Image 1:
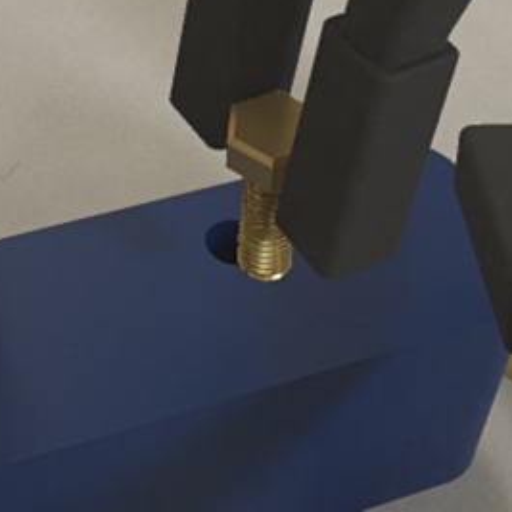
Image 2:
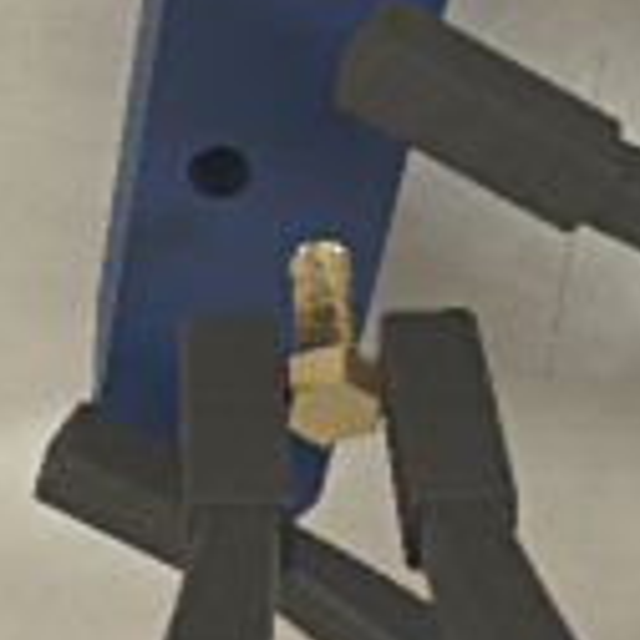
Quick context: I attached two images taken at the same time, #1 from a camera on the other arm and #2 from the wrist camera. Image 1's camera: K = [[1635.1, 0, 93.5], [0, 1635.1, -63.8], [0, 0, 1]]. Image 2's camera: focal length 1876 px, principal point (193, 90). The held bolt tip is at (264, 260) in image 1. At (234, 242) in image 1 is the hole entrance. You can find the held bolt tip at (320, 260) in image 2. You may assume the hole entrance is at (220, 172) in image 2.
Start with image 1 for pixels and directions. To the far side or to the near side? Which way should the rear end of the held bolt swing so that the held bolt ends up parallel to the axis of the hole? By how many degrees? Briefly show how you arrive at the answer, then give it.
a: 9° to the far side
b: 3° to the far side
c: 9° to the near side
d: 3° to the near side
Tip at (264, 260)
20 mm back along its center line: (275, 134)
If it were straight, that would be at (290, 129)
The difference has a component of 7.6 px to the near side
At about 6.9 px/mm, that's 7.6 / 6.9 = 1.1 mm
Its rear end leans asin(1.1 / 20) = 3° that way, so its tip points to the far side
So: b

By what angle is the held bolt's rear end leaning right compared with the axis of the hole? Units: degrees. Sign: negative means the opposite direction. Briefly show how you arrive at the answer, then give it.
Tip at (264, 260)
20 mm back along its center line: (275, 134)
If it were straight, that would be at (290, 129)
The difference has a component of 14.3 px left
At about 10.01 px/mm, that's 14.3 / 10.01 = 1.4 mm
Its rear end leans asin(1.4 / 20) = 4° that way, so its tip points right
So: -4

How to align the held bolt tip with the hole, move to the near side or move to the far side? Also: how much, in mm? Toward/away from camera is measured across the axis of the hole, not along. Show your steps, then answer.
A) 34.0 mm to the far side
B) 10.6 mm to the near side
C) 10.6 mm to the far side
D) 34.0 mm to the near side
Image 1: tip at (264, 260), hole at (234, 242)
Image 2: tip at (320, 260), hole at (220, 172)
Let g be the gap along the axis, d the offset away from image 1's camera, and s the offset to the right in image 1
s ≈ 3.7 mm
In image 1 it looks -1.2 mm out along the axis: 0.67 g + 0.74 d - 0.01 s = -1.2
In image 2 it looks 9.7 mm out along the axis: 0.58 g - 0.57 d - 0.58 s = 9.7
Solving: g = 10.0 mm, d = -10.6 mm
So: C

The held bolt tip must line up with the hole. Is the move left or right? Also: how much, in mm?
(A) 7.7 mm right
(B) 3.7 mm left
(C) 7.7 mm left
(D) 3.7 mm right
B
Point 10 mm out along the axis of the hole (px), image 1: (245, 183)
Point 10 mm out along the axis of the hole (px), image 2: (222, 228)
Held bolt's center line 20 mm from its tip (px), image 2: (332, 402)
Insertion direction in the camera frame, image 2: [-0.01, -0.54, 0.84]
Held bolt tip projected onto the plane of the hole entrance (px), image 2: (313, 204)
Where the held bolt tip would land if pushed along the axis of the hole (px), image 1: (252, 318)

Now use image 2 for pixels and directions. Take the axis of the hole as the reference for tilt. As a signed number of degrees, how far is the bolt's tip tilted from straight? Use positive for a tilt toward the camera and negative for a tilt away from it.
+5°

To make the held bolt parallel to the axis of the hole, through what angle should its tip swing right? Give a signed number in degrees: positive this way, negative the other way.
-1

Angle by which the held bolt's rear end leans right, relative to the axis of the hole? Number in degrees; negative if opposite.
-1
